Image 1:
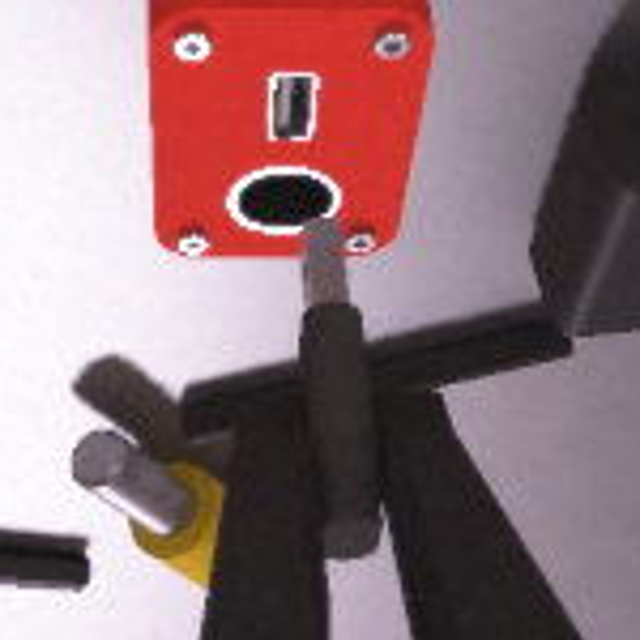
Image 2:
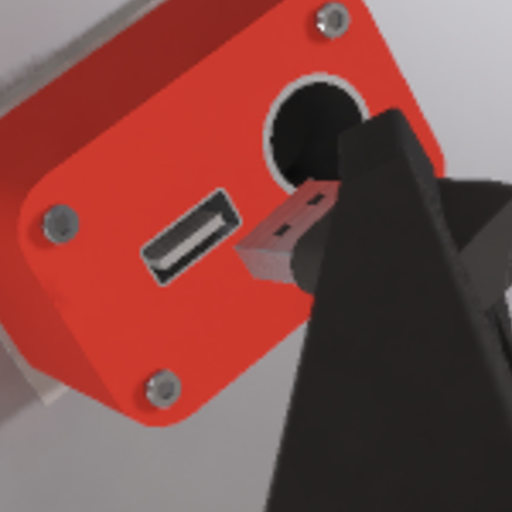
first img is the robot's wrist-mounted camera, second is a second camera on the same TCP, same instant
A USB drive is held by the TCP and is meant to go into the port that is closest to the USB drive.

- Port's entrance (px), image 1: [292, 107]
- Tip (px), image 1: [320, 242]
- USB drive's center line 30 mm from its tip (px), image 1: [344, 475]
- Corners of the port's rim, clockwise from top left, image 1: [275, 75], [314, 75], [308, 137], [270, 137]
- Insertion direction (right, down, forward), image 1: [-0.03, -0.80, 0.60]
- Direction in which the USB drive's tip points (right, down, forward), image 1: [-0.06, -0.84, 0.54]
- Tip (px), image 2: [280, 228]
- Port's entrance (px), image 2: [191, 236]
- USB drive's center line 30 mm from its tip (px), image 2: [454, 245]
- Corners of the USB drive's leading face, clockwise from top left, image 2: [232, 246], [307, 178], [327, 210], [253, 279]
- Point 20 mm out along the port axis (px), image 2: [278, 261]
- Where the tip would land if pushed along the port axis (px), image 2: [196, 207]
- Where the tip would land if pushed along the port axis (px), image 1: [311, 119]
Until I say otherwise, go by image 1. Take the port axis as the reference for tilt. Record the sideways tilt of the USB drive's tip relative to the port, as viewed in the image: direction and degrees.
Left, 2°
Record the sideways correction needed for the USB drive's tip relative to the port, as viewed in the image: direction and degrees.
Right, 2°
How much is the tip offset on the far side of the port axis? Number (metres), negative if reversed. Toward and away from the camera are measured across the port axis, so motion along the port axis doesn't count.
0.0027
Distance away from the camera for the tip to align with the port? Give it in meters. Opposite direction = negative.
-0.0027
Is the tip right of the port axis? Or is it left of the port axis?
Right
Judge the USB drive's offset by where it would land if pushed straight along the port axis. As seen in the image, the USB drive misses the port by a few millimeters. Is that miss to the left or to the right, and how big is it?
To the right, 2.3 mm
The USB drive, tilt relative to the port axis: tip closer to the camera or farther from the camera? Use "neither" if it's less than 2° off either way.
Closer
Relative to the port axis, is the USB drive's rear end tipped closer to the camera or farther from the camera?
Farther
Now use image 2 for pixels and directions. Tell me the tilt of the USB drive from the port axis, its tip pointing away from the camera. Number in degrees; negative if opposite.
-1
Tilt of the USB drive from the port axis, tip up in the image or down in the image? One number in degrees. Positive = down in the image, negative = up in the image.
5
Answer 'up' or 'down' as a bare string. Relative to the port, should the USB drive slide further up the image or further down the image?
down
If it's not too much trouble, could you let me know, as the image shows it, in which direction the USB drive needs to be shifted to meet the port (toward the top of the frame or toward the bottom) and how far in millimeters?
Toward the bottom of the frame, 3.6 mm
